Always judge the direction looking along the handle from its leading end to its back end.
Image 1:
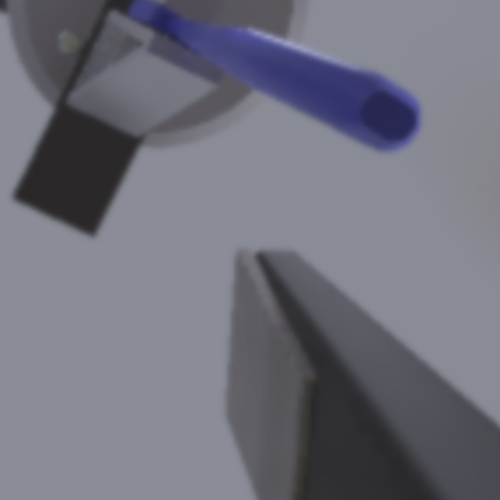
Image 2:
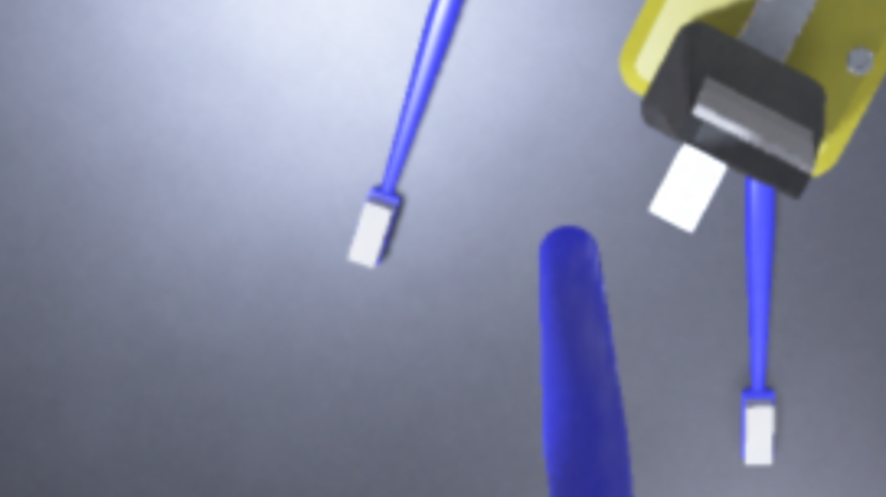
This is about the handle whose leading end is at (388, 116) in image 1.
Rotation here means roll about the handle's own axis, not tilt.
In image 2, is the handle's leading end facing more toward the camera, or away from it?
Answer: Away

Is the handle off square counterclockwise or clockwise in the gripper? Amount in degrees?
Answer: 6° clockwise

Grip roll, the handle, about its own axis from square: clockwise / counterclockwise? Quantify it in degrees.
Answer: 6° clockwise

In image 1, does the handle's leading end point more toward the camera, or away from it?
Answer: Toward
